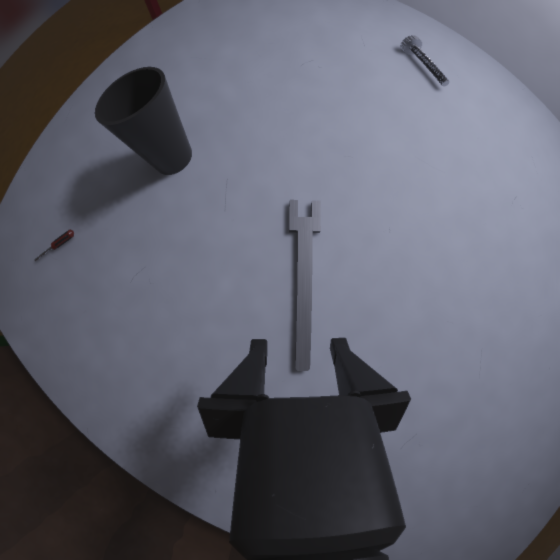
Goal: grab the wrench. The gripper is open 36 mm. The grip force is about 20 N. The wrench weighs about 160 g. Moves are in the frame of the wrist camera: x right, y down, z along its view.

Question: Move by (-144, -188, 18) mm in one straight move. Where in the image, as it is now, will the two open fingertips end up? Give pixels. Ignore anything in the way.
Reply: (108, 109) and (142, 100)

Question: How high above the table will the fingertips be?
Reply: 103 mm

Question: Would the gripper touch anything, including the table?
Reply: Yes
